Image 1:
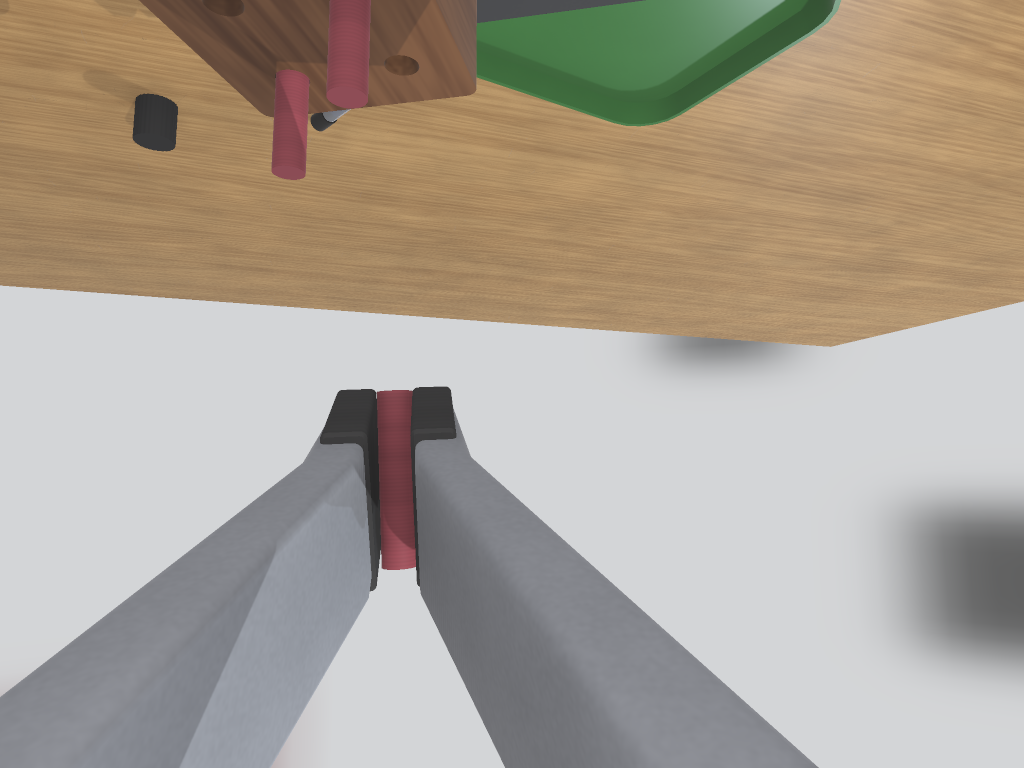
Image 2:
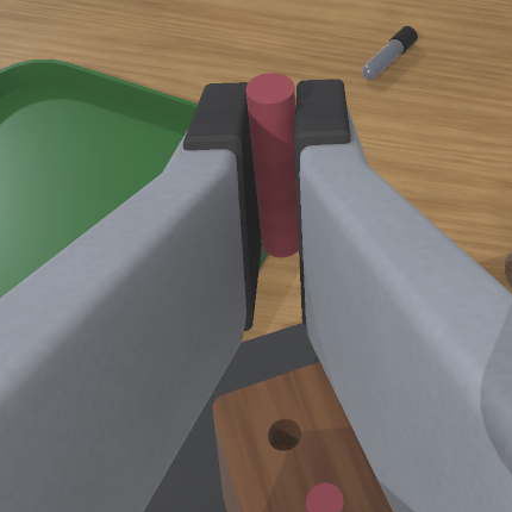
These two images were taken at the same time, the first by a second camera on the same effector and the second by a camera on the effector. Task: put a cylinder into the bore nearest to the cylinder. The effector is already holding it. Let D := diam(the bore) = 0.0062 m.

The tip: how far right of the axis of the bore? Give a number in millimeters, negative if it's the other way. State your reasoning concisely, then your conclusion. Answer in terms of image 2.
Tip at x=282, y=241, bore at x=284, y=434
Gap along the axis ≈ 57.8 mm
Pushed straight in, it lands at x=284, y=434
Its miss has a component of 0.1 px right
Scale that way ≈ 5.45 px/mm
Offset = 0.1 / 5.45 = 0.0 mm
=> 0.0
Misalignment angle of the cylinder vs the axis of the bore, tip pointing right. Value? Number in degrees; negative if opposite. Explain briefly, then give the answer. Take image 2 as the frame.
Tip at x=282, y=241
20 mm back along its center line: x=274, y=138
If it were straight, that would be at x=281, y=143
The difference has a component of 7.5 px left
At about 7.97 px/mm, that's 7.5 / 7.97 = 0.9 mm
Its rear end leans asin(0.9 / 20) = 3° that way, so its tip points right
=> 3
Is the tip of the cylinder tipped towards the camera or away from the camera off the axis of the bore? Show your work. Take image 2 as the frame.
If it were straight, the cylinder would be seen about 38° from end-on
It's seen about 40° from end-on
Its rear end leans 40 - 38 = 2° away from the camera, so its tip points towards the camera
=> towards
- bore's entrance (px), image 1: x=401, y=65
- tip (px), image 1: x=394, y=391
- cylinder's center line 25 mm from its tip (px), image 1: x=399, y=545
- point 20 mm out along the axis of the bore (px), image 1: x=399, y=173
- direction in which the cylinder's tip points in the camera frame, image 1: [-0.04, -1.00, 0.08]
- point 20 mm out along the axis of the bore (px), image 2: x=284, y=379
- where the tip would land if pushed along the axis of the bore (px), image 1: x=401, y=66
